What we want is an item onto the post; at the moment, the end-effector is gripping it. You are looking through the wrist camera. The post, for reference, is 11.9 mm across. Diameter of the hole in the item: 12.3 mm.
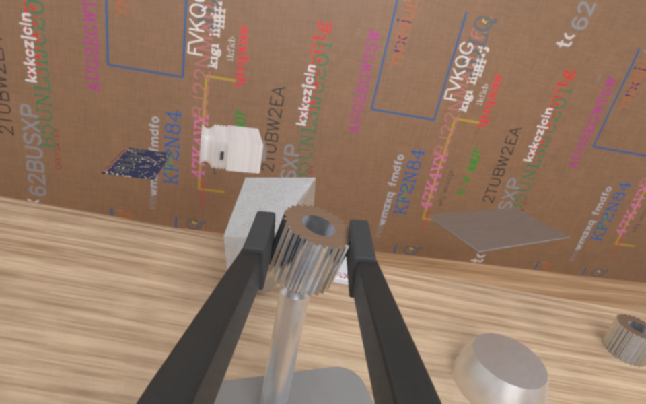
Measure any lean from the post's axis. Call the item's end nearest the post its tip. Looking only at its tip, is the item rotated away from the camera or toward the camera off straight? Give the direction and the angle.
Away from the camera, 3°
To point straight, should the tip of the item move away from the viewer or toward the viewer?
toward
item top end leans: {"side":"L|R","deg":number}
{"side":"R","deg":10}
